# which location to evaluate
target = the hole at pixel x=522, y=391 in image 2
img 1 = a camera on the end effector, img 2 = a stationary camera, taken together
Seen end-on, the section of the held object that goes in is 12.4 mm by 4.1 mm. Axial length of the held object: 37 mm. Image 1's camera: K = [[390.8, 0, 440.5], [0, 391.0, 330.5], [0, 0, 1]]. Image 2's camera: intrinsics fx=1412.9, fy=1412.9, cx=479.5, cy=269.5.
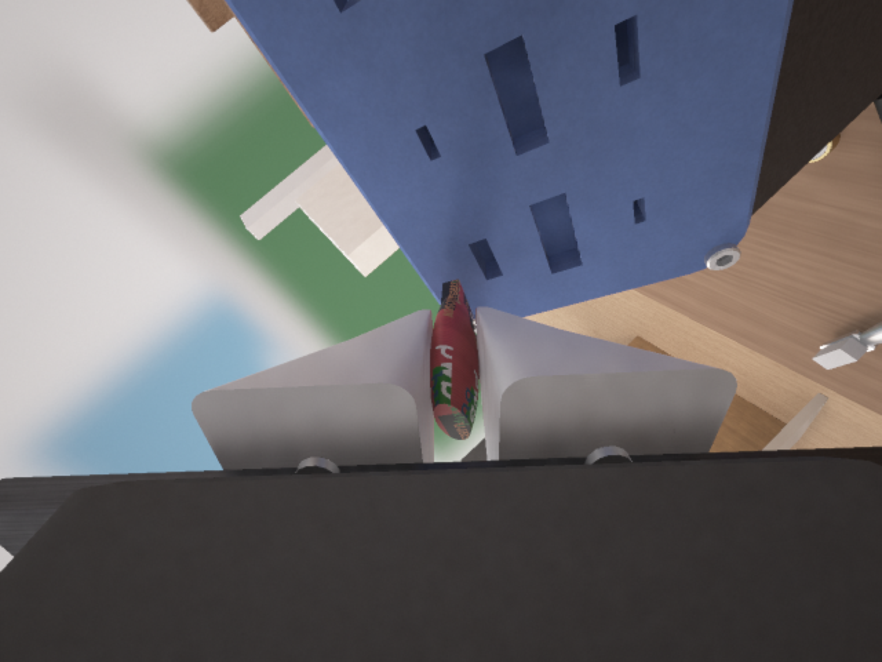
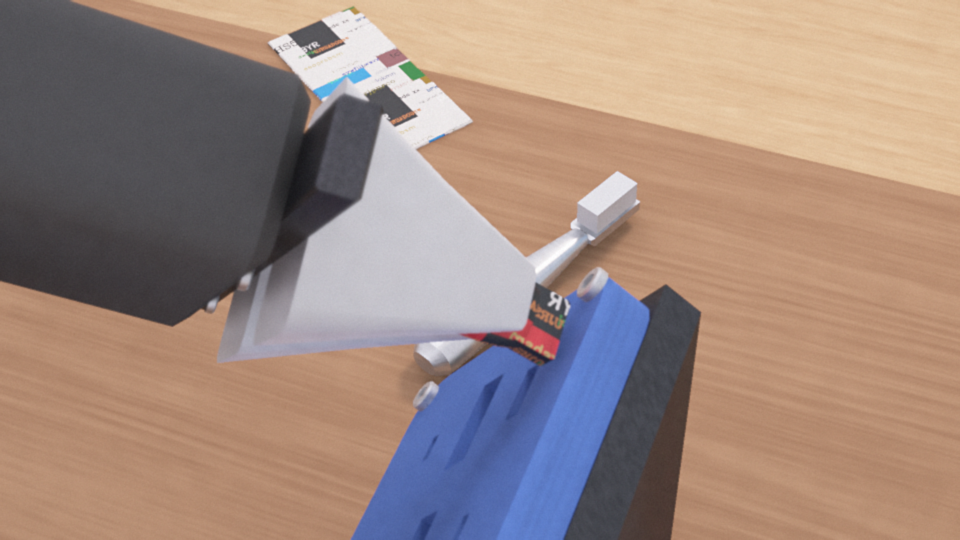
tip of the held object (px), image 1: (458,298)
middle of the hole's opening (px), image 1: (486,260)
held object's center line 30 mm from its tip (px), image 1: (454,394)
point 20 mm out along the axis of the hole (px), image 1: (491,327)
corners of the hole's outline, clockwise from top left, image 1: (468,244), (486,238), (503,275), (486,280)
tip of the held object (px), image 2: (556,334)
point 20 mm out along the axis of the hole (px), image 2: (436,326)
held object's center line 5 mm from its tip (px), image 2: (533,321)
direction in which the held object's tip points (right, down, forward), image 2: [0.83, 0.48, 0.30]
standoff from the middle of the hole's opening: 0.0025 m
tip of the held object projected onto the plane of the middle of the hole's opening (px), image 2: (567,343)
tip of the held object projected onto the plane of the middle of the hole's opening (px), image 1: (458,291)
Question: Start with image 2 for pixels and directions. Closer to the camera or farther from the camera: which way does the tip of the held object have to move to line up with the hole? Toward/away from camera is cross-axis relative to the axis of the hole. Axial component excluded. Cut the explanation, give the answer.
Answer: farther
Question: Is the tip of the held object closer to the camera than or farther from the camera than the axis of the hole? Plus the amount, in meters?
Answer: closer, 0.0036 m
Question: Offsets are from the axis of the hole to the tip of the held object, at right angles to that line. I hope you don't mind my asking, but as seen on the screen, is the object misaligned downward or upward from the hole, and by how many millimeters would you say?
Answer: Upward, 11.9 mm
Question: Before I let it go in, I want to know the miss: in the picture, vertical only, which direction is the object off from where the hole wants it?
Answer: Up
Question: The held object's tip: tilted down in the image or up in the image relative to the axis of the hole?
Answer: up
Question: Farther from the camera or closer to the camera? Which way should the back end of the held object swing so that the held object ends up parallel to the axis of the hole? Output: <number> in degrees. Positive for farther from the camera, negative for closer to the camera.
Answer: 4.6
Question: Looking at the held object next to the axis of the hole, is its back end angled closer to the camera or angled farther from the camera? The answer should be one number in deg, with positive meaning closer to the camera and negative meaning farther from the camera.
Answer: 4.6
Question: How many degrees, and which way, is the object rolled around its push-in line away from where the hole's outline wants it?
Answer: 4.7° clockwise.
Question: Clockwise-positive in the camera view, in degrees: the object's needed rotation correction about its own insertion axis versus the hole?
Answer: -4.7°
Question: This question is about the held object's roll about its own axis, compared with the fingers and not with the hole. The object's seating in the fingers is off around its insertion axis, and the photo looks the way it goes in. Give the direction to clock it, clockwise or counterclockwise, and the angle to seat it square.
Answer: clockwise, 16.6°
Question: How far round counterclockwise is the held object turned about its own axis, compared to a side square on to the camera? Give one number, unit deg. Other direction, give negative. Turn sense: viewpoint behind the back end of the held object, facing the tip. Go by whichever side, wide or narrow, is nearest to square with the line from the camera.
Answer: 32.1
